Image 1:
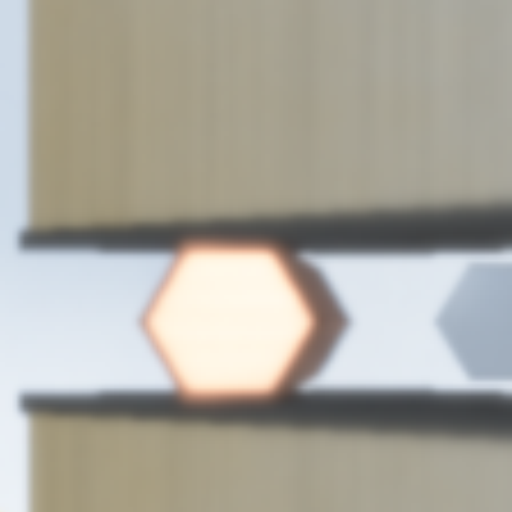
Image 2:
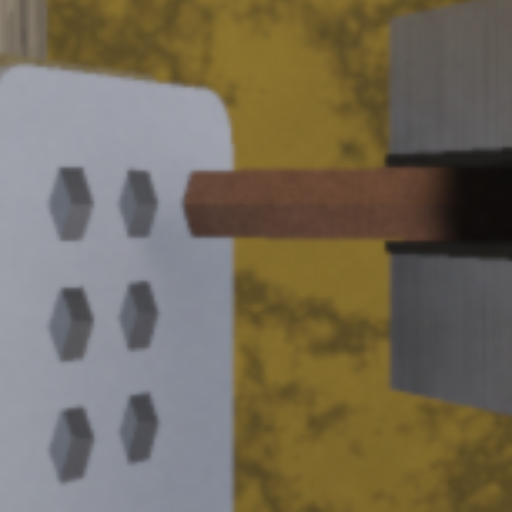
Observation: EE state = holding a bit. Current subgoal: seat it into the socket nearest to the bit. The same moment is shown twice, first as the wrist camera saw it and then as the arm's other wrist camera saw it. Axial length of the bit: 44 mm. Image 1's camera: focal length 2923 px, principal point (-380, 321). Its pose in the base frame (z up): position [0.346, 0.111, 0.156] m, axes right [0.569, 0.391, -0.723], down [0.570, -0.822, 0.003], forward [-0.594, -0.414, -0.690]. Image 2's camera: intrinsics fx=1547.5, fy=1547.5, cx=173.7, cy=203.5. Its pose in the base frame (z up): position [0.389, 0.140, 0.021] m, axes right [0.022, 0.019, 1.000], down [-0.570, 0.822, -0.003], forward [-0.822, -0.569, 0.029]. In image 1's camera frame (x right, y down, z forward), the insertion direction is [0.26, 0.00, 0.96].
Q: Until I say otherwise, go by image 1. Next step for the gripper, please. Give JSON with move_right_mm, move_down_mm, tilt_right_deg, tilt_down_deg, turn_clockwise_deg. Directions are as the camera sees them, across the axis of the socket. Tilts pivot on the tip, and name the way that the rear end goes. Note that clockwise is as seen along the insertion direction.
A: {"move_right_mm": 0.0, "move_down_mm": 0.0, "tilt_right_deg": 0, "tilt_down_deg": 0, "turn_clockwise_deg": 0}
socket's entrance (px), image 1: (286, 321)
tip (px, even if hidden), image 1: (281, 321)
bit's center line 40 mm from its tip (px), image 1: (236, 321)
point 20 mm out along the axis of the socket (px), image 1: (268, 323)
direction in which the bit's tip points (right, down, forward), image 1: [0.26, 0.00, 0.97]
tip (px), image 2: (197, 203)
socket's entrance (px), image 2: (138, 203)
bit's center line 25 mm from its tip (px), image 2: (468, 203)
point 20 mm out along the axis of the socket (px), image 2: (342, 203)
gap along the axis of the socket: 6.1 mm
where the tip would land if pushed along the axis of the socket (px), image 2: (138, 204)
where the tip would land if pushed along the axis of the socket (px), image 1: (286, 321)
